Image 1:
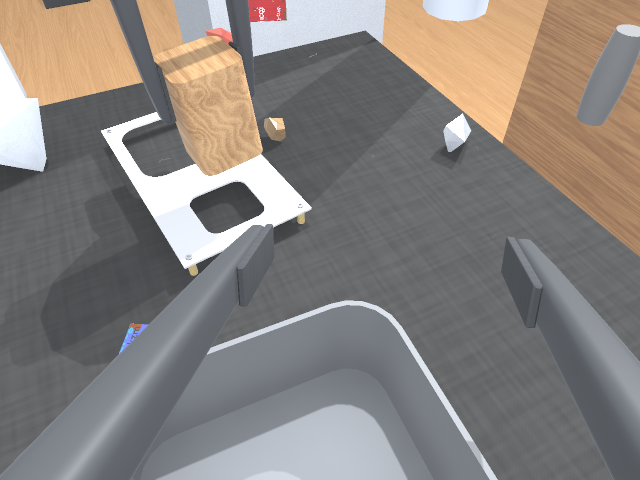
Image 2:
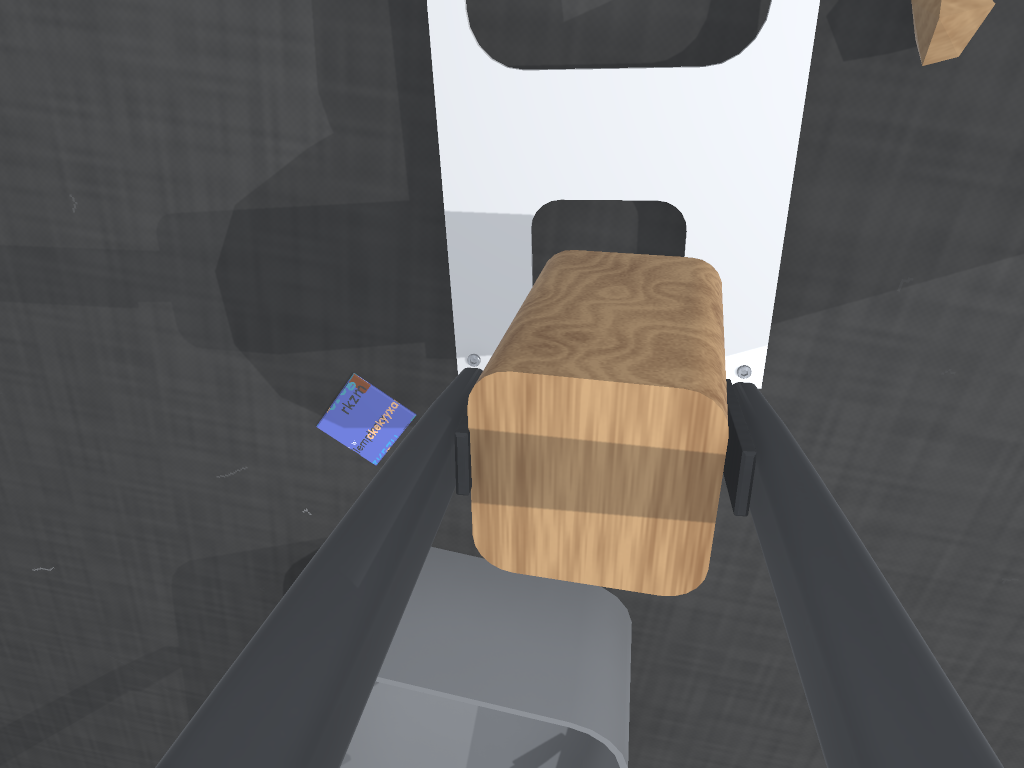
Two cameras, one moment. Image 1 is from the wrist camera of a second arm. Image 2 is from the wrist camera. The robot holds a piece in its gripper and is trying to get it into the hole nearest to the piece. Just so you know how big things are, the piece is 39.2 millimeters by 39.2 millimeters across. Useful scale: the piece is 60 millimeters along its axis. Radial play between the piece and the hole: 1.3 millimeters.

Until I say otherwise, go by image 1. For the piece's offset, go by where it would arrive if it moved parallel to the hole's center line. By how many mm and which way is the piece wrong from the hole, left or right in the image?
6 mm right

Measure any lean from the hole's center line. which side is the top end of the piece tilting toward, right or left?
left

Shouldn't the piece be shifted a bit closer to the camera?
Yes

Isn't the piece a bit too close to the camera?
No
